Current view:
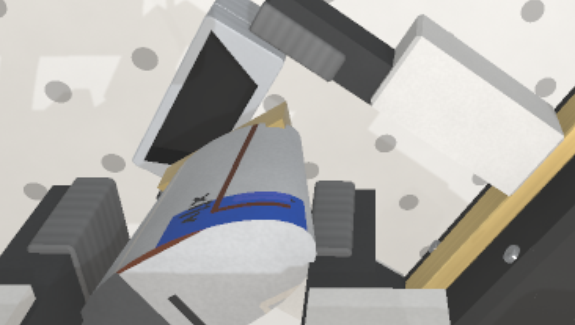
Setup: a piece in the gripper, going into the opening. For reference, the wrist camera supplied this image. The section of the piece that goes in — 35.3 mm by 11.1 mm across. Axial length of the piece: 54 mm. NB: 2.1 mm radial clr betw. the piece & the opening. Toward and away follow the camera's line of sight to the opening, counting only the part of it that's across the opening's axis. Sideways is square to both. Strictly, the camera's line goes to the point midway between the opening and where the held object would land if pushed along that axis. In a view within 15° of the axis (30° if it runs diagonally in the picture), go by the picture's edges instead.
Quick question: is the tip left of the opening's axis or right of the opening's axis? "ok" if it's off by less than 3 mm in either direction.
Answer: Right

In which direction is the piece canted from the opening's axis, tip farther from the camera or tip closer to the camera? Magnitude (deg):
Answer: Farther, 2 degrees

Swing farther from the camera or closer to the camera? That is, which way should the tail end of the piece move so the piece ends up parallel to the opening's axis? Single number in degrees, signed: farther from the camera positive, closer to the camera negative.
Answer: 2

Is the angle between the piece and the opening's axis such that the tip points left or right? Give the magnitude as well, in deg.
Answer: 0 degrees

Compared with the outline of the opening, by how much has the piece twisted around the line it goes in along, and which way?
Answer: Clockwise, 27°.

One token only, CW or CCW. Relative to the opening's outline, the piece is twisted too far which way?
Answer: CW

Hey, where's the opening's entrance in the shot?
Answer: x=204, y=115

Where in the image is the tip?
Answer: x=240, y=150

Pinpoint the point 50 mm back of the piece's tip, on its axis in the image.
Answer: x=197, y=279

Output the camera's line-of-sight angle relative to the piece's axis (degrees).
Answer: 30 degrees

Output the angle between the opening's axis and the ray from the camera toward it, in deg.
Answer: 30 degrees

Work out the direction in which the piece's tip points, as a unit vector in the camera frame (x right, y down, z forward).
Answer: [-0.03, -0.56, 0.82]

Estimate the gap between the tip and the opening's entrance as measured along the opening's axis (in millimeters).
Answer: 8.6 mm

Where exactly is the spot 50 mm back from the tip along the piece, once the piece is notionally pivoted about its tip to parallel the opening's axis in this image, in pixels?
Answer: x=193, y=285

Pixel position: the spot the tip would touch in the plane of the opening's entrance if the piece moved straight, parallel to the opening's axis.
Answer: x=245, y=134
